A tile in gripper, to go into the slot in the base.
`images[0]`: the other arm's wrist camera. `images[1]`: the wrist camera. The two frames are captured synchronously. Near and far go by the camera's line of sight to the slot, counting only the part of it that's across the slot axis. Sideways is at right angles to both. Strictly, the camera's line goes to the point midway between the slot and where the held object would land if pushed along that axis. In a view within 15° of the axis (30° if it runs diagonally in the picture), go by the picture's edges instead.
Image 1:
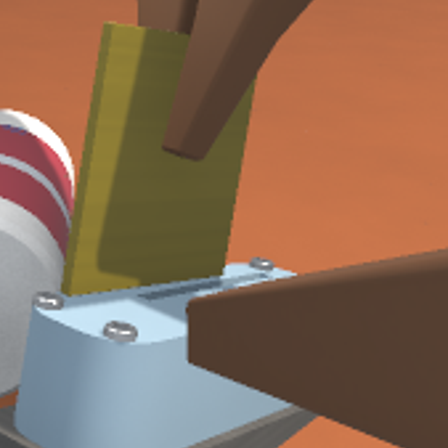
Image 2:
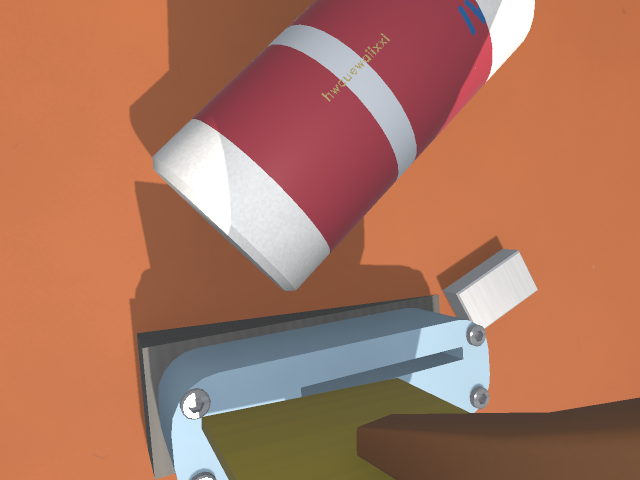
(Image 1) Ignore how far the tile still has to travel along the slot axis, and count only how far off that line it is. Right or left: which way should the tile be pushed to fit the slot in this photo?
It should be pushed to the right.
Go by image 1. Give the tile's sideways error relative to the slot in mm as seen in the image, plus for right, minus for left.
-13.9 mm
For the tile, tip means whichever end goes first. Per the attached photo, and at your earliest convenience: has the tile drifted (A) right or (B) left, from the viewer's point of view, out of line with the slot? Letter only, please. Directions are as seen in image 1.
B
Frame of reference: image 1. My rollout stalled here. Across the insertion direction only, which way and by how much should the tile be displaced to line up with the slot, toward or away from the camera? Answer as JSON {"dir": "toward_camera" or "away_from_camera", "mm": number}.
{"dir": "away_from_camera", "mm": 21.7}
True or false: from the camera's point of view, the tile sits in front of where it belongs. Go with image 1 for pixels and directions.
True
